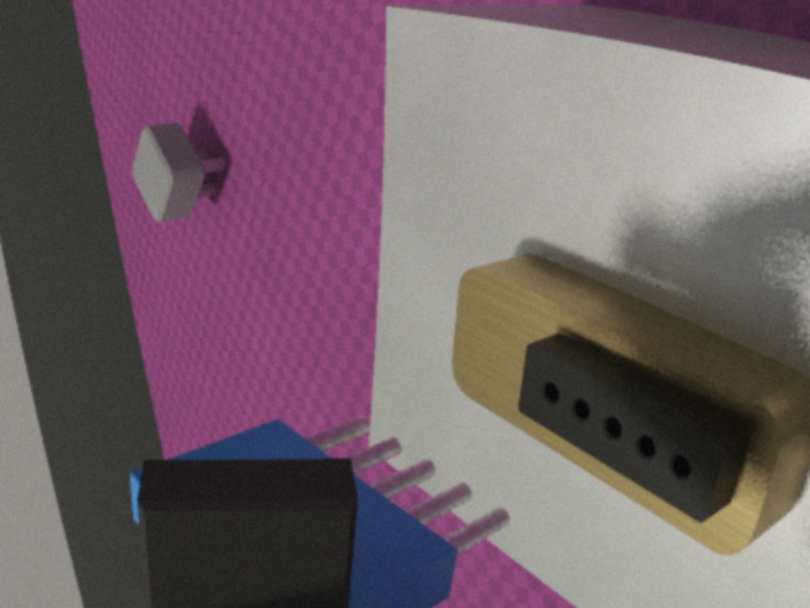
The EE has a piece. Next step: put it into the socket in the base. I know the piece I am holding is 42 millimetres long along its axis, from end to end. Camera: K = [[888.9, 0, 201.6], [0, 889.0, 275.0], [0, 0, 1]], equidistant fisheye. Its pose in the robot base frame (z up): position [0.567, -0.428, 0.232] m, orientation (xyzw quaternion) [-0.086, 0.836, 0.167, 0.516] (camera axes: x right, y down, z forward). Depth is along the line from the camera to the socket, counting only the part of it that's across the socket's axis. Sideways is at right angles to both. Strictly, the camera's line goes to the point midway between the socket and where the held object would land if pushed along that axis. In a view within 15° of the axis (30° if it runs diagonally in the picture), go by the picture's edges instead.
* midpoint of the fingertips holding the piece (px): (247, 528)
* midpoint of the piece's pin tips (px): (428, 468)
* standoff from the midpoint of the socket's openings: 39.3 mm
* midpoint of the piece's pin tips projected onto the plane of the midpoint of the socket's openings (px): (588, 400)
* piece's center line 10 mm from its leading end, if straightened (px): (378, 487)
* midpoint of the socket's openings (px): (612, 428)
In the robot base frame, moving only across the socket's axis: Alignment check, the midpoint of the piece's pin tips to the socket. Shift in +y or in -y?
+y
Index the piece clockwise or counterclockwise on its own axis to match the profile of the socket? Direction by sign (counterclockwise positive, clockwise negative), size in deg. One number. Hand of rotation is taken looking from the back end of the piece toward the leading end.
1
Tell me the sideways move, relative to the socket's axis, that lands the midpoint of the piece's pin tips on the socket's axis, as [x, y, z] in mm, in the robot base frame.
[-6.5, 2.7, 0.0]
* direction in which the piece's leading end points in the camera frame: [0.85, -0.23, 0.47]
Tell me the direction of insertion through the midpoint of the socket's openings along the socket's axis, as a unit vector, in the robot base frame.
[0.00, 0.00, -1.00]
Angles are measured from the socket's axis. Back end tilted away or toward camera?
toward
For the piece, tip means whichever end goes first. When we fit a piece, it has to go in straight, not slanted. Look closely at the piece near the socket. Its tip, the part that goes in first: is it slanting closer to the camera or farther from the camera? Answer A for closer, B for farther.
B
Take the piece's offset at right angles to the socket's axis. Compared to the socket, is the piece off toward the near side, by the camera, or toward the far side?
Toward the far side, 2.8 mm.
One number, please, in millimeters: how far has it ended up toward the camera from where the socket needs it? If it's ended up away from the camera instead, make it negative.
-2.8 mm
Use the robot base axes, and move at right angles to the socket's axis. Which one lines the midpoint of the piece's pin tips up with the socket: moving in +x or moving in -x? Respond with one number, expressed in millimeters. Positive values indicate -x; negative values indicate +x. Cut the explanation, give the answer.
6.5
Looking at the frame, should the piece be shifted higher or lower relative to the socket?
Lower
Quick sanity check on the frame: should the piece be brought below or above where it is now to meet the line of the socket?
Below
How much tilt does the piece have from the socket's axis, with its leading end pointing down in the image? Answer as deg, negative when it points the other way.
-4
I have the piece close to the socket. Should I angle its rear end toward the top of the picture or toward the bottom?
Top
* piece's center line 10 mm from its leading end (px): (381, 490)
